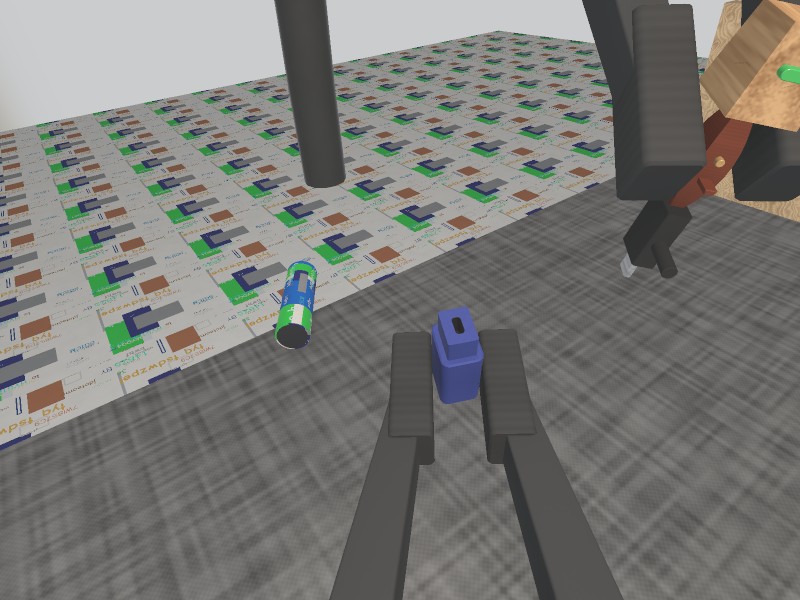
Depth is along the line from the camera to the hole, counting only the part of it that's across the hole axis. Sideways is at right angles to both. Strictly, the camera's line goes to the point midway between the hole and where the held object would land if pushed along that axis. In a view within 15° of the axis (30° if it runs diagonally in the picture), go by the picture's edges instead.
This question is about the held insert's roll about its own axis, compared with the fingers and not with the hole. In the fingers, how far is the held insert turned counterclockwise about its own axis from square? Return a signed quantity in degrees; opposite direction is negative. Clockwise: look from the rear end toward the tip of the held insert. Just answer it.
0
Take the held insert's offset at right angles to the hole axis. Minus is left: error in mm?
30 mm
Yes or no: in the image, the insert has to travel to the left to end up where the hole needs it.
Yes
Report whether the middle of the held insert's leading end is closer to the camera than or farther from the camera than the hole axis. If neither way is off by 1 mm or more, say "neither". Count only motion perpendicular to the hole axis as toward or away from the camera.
farther
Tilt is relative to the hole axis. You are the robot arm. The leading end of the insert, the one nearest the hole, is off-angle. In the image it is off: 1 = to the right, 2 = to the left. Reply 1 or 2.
2
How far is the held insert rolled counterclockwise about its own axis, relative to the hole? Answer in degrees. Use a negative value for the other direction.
-17
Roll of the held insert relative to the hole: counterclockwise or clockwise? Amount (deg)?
17 degrees clockwise
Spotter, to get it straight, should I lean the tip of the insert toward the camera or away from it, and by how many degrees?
Away from the camera, 6°
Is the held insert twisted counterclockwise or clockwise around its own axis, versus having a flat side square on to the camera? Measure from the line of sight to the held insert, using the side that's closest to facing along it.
counterclockwise
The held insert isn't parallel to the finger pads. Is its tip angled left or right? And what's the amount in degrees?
13 degrees left
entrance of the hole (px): [458, 325]
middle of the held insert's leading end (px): [624, 270]
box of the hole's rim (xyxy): [452, 317, 464, 333]
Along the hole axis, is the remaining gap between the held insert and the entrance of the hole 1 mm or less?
no
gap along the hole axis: 11 mm
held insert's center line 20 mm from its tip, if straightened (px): [660, 190]
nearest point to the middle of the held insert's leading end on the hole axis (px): [460, 291]
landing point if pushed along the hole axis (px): [608, 306]
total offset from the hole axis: 33 mm
